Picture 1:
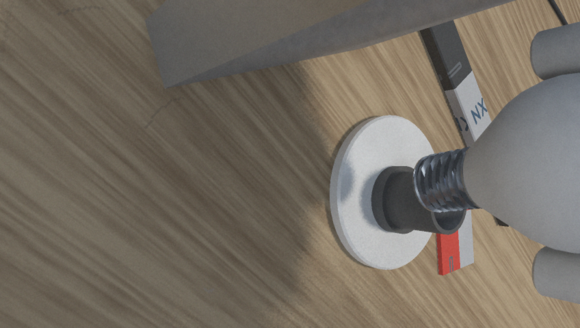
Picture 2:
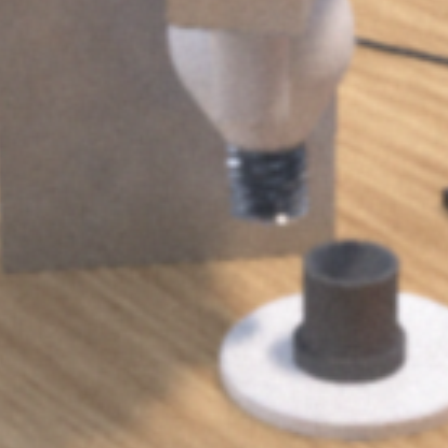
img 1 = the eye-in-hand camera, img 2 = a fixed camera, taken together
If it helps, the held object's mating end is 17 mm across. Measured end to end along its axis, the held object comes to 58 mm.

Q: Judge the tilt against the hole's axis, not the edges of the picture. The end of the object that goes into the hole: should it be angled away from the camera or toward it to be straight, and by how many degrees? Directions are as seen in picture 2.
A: Away from the camera, 9°
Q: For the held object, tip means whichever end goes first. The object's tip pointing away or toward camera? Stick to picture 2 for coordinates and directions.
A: toward
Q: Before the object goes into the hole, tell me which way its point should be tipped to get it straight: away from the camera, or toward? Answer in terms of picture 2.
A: Away
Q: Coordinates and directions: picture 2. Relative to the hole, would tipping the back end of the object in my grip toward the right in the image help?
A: Yes
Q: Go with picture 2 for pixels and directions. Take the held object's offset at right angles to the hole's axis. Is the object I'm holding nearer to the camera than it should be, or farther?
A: It's farther than it should be.
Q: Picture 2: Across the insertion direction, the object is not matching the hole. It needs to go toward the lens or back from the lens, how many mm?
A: Toward the lens, 9.9 mm.
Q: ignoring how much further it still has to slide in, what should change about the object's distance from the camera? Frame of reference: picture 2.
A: make it closer
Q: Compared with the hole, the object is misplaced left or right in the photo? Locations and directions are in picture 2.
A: Left
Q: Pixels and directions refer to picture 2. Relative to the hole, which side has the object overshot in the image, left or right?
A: Left
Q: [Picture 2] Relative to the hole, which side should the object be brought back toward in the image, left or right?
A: Right
